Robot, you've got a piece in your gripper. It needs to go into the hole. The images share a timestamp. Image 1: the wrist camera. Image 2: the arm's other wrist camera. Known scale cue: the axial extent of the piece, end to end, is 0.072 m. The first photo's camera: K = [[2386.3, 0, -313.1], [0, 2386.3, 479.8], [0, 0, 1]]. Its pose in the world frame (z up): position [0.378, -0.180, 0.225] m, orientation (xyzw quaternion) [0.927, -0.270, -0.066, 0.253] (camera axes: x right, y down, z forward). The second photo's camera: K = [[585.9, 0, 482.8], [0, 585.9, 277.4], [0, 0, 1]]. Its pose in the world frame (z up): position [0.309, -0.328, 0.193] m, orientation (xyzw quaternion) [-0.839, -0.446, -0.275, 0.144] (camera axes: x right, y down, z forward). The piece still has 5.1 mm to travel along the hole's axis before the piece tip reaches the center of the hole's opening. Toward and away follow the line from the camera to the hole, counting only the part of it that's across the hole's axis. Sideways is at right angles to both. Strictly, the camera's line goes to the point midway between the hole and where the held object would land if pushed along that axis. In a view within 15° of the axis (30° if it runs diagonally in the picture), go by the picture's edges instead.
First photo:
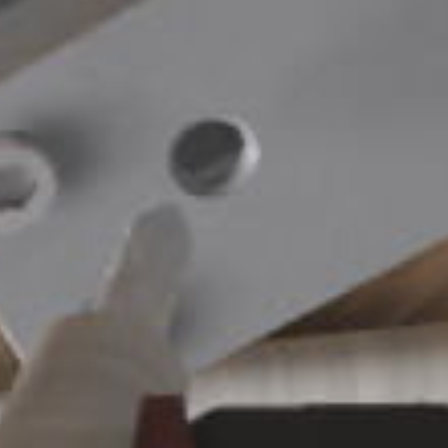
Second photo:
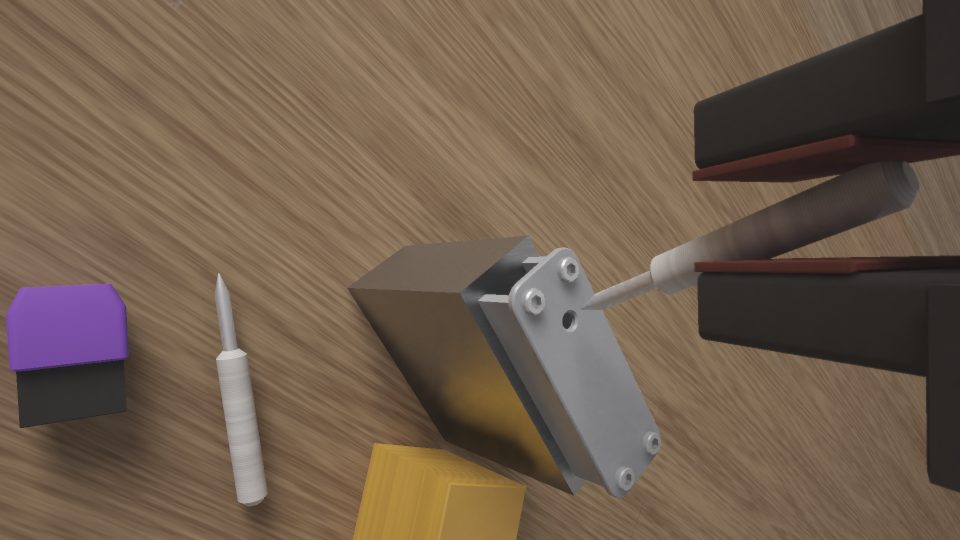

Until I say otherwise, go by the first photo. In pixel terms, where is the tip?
(173, 205)
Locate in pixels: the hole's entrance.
(213, 157)
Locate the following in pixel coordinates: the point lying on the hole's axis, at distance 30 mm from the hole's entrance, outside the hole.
(332, 381)
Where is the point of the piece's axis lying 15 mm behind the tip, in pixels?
(135, 305)
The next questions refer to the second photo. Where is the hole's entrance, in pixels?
(570, 321)
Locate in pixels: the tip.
(581, 308)
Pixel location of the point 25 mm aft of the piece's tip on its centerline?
(663, 275)
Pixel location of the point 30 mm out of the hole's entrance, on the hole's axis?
(671, 330)
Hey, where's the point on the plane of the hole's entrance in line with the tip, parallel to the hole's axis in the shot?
(566, 307)
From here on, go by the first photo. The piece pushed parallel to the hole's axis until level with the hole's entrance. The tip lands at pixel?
(157, 173)
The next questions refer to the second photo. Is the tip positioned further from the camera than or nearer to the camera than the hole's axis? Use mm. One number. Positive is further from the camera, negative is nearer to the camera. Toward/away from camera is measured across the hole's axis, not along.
-1
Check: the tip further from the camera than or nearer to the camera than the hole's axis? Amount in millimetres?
1 mm nearer
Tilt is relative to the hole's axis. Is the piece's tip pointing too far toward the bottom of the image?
Yes
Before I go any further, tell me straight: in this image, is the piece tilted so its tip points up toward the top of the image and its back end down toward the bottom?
No
